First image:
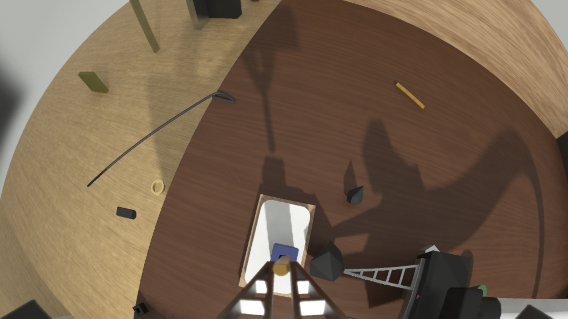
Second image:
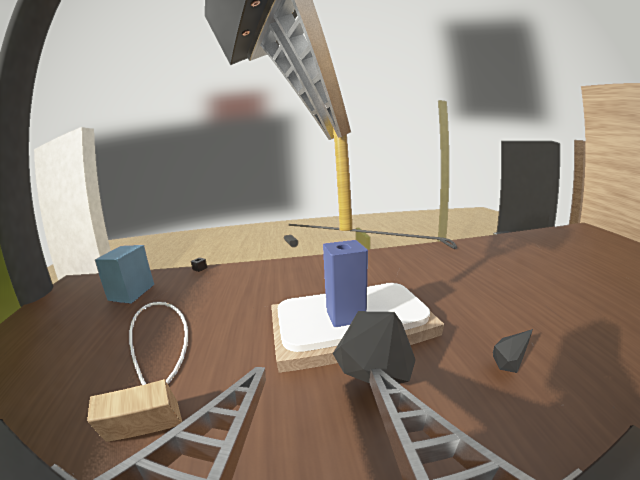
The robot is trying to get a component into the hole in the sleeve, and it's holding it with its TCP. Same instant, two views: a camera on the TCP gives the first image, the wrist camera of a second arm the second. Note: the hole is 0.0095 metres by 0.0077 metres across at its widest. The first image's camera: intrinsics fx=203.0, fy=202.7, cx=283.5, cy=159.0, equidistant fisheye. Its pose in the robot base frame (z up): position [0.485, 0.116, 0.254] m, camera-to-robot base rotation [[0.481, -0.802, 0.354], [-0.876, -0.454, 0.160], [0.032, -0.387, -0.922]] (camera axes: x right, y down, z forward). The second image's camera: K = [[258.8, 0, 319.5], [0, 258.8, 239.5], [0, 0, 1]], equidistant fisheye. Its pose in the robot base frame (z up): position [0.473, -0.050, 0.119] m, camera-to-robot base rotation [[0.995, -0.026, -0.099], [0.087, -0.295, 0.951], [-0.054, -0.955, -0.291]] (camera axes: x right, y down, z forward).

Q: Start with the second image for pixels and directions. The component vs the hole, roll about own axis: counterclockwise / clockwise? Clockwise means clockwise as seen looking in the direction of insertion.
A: Counterclockwise

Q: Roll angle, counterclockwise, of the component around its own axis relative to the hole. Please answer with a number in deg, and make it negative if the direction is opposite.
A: 11

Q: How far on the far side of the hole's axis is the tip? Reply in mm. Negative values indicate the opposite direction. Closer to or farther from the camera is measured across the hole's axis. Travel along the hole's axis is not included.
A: -1.0

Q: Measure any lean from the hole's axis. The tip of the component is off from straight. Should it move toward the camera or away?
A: away

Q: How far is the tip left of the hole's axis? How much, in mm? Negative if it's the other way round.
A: -1.5

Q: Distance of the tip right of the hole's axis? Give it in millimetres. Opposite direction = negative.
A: 1.5

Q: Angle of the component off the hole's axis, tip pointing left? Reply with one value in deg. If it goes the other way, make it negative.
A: -1

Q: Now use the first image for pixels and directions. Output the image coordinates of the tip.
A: (286, 258)

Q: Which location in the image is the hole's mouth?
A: (283, 258)

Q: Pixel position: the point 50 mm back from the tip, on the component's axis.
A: (283, 264)

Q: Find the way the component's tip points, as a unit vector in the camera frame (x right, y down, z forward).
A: [0.05, 0.41, 0.91]

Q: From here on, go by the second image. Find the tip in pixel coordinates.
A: (346, 229)

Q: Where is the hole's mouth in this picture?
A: (344, 246)

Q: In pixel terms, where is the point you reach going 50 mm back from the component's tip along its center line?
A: (341, 146)

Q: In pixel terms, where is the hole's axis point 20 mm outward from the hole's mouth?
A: (343, 215)

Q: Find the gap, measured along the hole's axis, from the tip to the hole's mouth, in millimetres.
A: 11.1 mm

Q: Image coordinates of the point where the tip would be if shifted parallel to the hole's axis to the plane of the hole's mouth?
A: (347, 247)

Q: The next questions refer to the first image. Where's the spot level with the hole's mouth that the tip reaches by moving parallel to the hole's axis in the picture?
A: (285, 257)
